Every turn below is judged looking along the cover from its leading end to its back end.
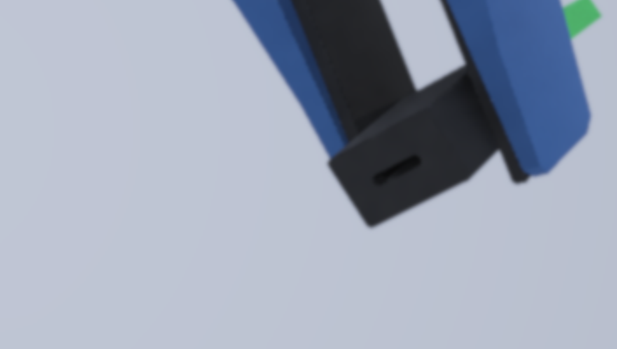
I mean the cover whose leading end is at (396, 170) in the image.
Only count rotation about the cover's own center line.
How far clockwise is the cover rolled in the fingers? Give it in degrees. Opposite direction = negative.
-12
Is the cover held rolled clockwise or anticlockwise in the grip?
anticlockwise
